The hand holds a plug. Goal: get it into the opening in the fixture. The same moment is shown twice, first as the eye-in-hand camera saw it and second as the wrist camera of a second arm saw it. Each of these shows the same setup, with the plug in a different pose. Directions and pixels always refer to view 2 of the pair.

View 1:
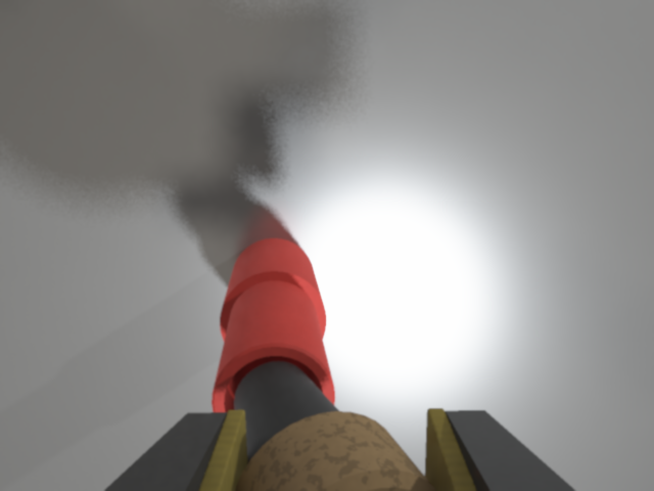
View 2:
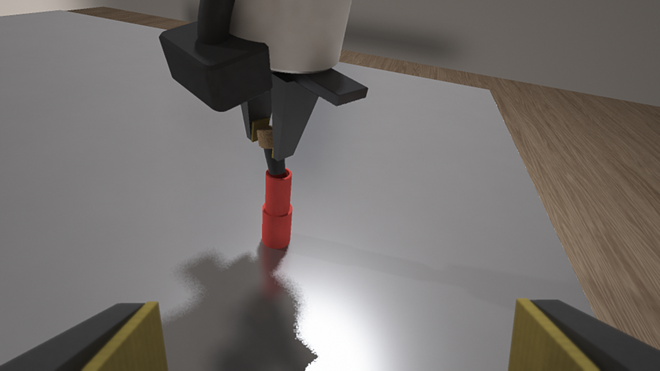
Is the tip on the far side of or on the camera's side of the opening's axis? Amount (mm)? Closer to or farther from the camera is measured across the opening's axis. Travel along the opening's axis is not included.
1.2 mm to the camera's side
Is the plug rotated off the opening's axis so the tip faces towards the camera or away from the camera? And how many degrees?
11.5 deg towards
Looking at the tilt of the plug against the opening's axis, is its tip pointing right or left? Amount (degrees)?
9.2 deg right
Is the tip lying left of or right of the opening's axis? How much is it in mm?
1.1 mm left
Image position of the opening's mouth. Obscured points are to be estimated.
[278, 172]
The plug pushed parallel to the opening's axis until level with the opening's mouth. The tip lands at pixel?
[277, 173]
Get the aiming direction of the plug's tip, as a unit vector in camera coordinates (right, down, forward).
[0.07, 0.92, 0.40]

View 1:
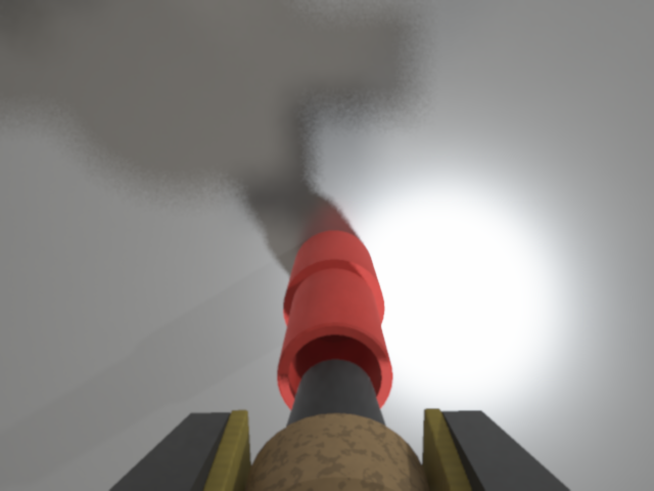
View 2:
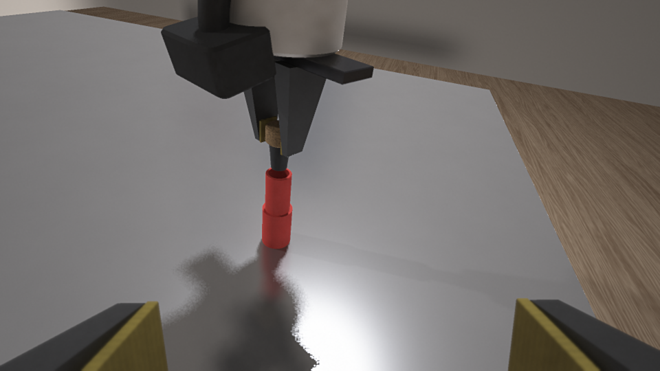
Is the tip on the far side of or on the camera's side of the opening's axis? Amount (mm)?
0.0 mm
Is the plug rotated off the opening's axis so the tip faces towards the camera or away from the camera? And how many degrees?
0.1 deg away
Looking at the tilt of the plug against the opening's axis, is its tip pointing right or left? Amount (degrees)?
0.0 deg
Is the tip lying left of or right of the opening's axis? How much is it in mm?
0.1 mm left
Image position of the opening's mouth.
[278, 172]
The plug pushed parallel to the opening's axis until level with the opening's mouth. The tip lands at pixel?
[278, 172]
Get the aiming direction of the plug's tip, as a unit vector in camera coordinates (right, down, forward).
[-0.12, 0.82, 0.55]

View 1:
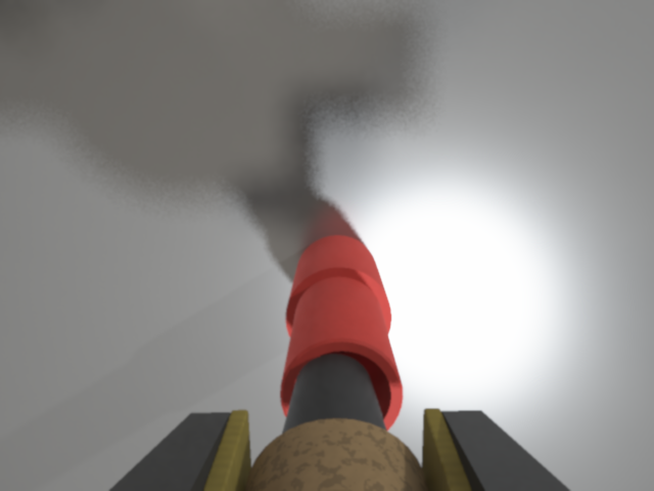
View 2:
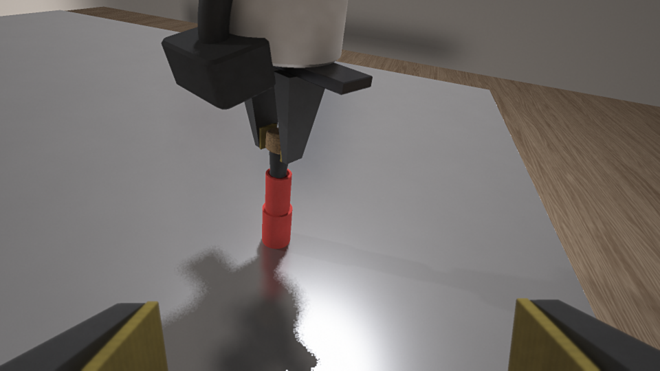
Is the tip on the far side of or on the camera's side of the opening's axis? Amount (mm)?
2.0 mm to the camera's side
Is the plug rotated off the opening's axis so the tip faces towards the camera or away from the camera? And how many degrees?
2.7 deg towards
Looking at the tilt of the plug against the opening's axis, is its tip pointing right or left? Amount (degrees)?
2.0 deg left
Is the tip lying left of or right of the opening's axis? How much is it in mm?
0.5 mm left
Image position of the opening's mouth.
[278, 172]
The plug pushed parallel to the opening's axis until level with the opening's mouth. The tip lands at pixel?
[278, 174]
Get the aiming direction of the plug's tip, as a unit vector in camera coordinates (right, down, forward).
[-0.14, 0.85, 0.51]

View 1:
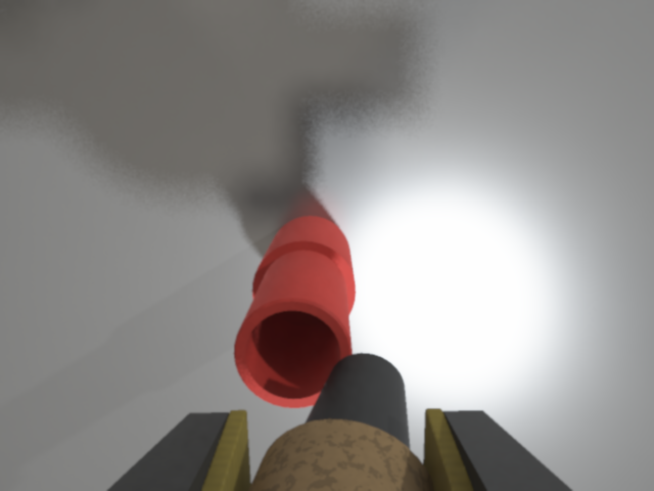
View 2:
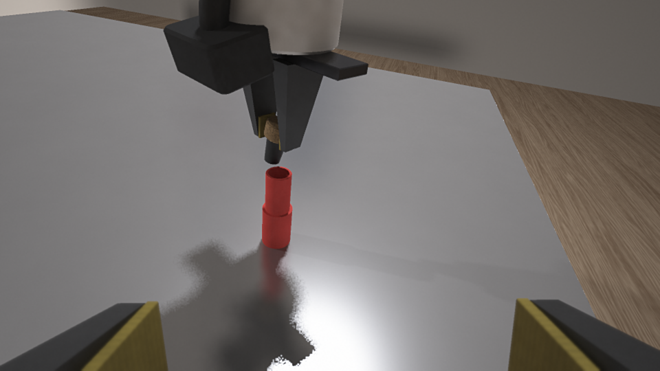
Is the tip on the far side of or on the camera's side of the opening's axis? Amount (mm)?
10.0 mm to the far side
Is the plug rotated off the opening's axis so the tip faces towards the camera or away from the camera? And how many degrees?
4.8 deg away
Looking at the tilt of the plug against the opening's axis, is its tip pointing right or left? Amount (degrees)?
10.3 deg left
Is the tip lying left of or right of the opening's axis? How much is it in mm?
5.1 mm left
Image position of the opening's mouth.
[278, 172]
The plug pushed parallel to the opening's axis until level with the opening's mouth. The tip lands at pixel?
[271, 165]
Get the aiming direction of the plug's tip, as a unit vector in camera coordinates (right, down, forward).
[-0.30, 0.76, 0.58]

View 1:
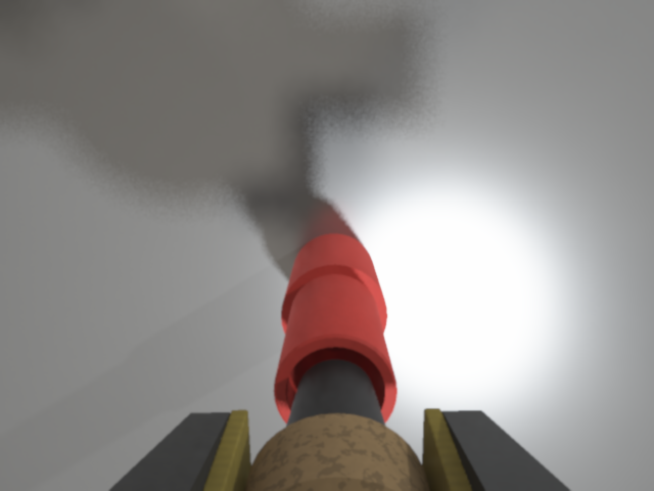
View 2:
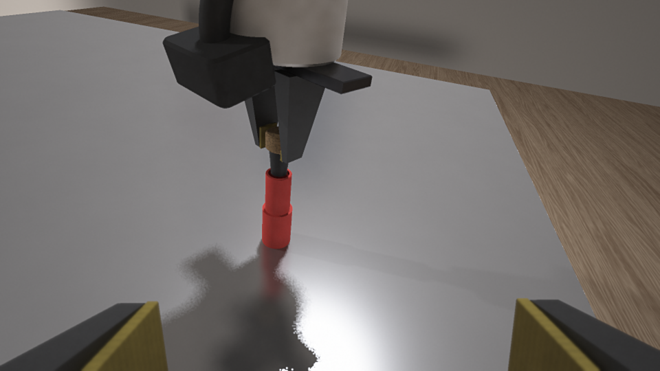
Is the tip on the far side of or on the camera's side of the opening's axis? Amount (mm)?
0.0 mm
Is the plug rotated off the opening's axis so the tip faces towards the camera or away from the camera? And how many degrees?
0.0 deg
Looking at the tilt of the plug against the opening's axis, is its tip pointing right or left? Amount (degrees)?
0.0 deg
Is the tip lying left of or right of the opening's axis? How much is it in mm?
0.0 mm
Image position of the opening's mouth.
[278, 172]
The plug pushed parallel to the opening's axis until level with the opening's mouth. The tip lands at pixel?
[278, 172]
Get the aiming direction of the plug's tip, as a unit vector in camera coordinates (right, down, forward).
[-0.12, 0.83, 0.55]

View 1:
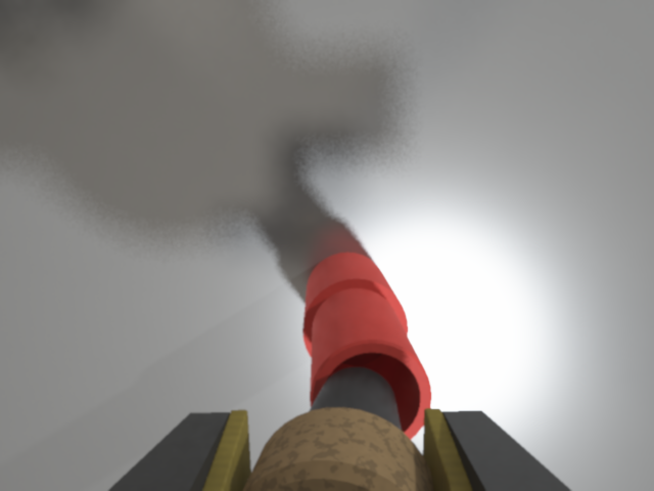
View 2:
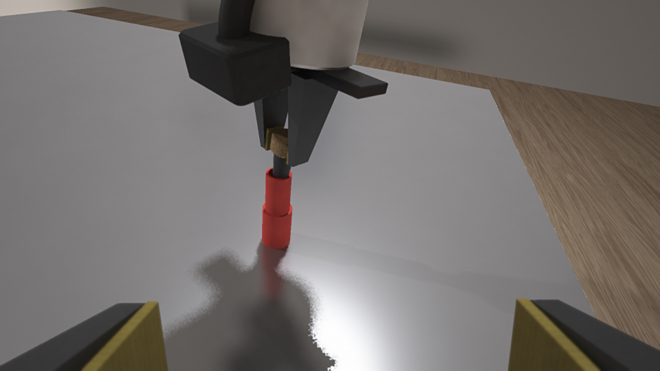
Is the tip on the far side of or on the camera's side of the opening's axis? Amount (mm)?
1.6 mm to the camera's side
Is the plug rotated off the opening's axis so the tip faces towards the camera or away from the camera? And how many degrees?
7.1 deg away
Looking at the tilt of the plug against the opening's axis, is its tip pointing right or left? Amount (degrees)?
5.4 deg left
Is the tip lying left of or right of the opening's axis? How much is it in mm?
1.5 mm right
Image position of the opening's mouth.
[278, 172]
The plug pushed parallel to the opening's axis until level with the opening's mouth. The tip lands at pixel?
[280, 174]
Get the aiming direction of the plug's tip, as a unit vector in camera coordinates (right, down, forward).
[-0.22, 0.74, 0.63]
